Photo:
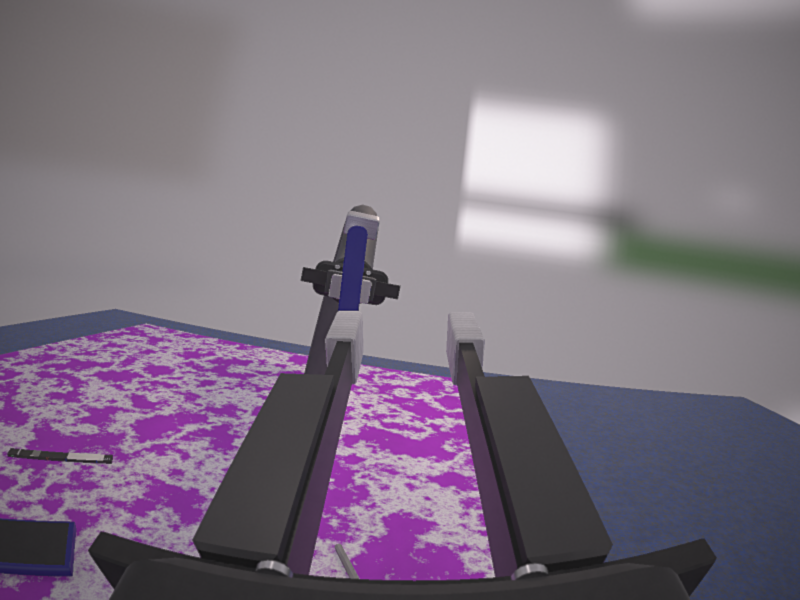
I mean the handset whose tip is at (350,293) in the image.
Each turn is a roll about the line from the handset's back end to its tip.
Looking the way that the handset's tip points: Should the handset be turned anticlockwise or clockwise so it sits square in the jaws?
Anticlockwise
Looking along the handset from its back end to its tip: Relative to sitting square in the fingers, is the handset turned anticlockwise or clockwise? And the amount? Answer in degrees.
Clockwise, 4°
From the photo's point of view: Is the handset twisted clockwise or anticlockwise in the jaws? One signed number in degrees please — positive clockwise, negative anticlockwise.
-4
